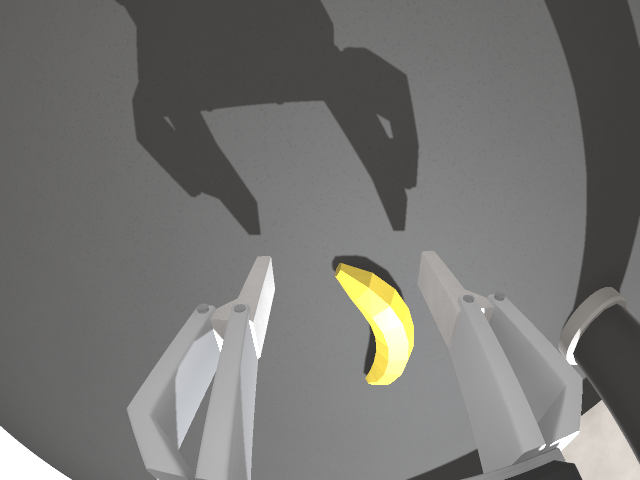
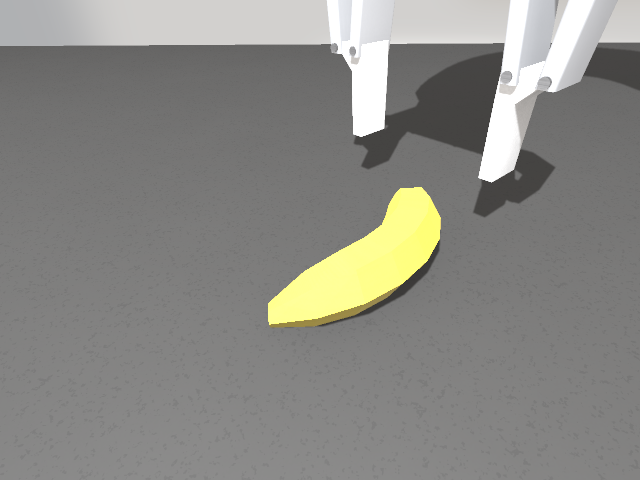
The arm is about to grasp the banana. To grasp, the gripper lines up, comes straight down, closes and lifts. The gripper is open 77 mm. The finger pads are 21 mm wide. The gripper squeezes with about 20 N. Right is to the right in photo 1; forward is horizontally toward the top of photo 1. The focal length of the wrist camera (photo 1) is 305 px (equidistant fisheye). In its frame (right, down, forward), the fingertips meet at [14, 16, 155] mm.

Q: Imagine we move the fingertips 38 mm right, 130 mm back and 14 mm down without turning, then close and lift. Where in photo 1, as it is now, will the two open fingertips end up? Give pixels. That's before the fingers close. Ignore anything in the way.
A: [336, 399] and [428, 391]

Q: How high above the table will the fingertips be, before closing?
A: 17 mm

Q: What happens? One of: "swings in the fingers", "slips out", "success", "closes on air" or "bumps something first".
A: closes on air

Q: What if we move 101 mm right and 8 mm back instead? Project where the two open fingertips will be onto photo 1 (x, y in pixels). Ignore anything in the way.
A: [456, 283] and [553, 274]

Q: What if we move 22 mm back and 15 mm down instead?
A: [279, 292] and [407, 288]
